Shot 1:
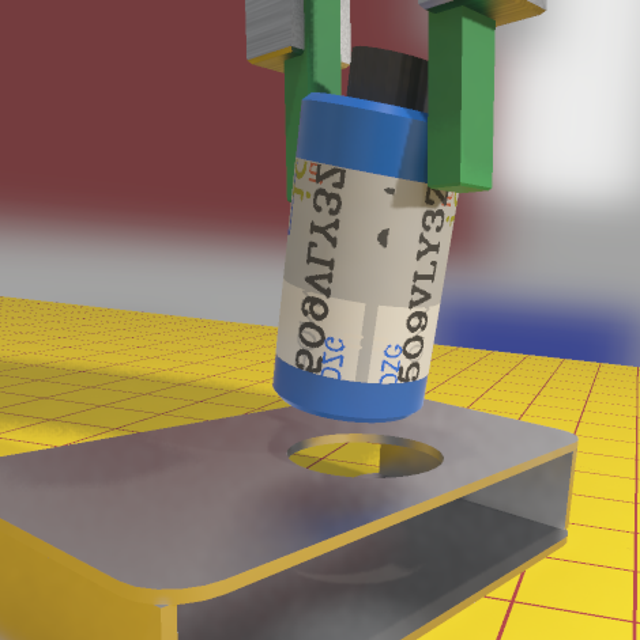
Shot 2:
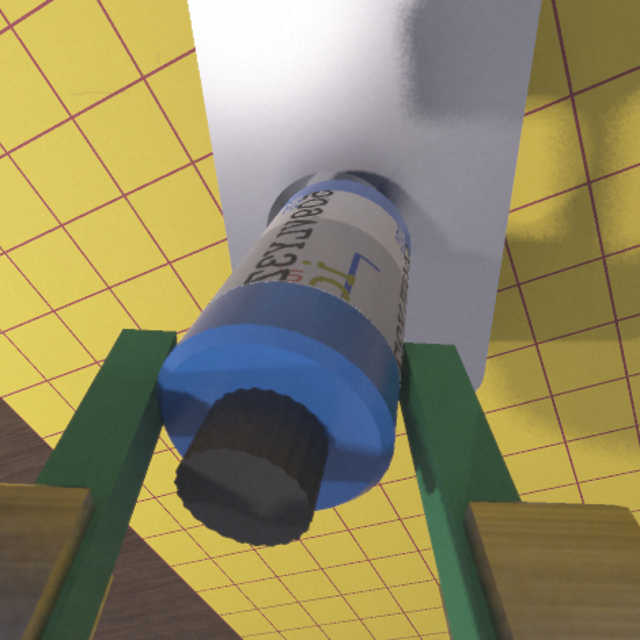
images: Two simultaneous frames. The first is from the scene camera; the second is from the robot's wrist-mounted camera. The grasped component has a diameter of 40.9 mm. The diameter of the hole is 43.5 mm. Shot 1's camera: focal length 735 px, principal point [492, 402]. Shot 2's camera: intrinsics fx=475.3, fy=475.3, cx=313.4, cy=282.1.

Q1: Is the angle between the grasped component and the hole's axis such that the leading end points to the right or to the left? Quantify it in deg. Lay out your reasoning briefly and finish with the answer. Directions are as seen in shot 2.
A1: Leading end at [341, 244]
50 mm back along its center line: [303, 343]
If it were straight, that would be at [334, 348]
The difference has a component of 32.0 px to the left
At about 4.81 px/mm, that's 32.0 / 4.81 = 6.7 mm
Its back end leans asin(6.7 / 50) = 8° that way, so its leading end points to the right
Final answer: 8° right
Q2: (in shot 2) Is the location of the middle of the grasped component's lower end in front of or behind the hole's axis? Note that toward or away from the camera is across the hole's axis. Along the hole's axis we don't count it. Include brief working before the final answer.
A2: Shot 2: leading end at [341, 244], hole at [330, 235]
Shot 1: leading end at [348, 398], hole at [366, 453]
Let g be the gap along the axis, d the offset away from shot 2's camera, and s the offset to the right in shot 2
s ≈ 3.5 mm
In shot 2 it looks 2.3 mm out along the axis: 0.41 g + 0.91 d - 0.02 s = 2.3
In shot 1 it looks 15.0 mm out along the axis: 0.96 g + 0.19 d + 0.21 s = 15.0
Solving: g = 15.7 mm, d = -4.5 mm
Final answer: In front
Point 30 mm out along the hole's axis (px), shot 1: [372, 348]
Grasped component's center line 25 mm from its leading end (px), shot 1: [360, 310]
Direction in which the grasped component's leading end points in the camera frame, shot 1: [-0.18, 0.94, 0.29]
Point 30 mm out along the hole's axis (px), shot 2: [325, 280]
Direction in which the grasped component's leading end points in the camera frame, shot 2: [0.21, -0.48, 0.85]
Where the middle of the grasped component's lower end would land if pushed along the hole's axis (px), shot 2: [342, 224]
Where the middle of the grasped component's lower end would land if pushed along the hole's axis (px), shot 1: [346, 453]
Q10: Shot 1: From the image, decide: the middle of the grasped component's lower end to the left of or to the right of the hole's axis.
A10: Left
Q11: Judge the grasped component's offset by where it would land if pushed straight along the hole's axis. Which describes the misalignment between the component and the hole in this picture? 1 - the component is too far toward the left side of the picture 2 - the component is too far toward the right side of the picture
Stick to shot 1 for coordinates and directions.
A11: 1
